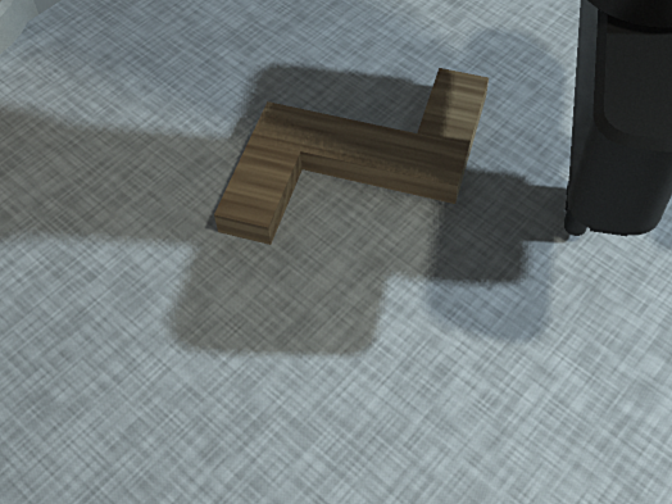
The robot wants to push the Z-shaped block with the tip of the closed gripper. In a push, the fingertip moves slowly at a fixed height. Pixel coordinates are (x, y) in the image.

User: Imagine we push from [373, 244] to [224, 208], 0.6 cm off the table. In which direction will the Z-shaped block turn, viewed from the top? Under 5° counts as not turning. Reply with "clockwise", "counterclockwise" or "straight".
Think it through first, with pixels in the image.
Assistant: In the image, it goes mostly left.
The center of mass is at [359, 151].
The push's line passes below the center of mass.
Pushing left, below the center of mass, turns it clockwise.
Answer: clockwise
